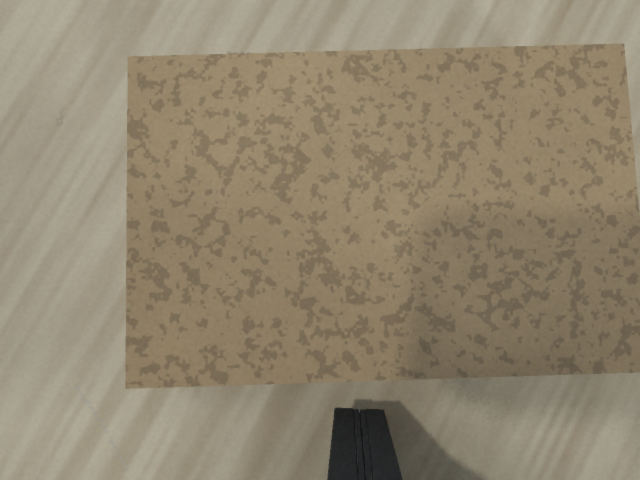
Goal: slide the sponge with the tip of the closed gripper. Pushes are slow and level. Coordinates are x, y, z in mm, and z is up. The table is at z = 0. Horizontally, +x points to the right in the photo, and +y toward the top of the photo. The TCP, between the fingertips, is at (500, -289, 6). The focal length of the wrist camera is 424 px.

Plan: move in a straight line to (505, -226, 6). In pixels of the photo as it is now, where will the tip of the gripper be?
(378, 151)

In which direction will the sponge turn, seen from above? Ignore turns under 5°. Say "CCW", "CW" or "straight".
straight
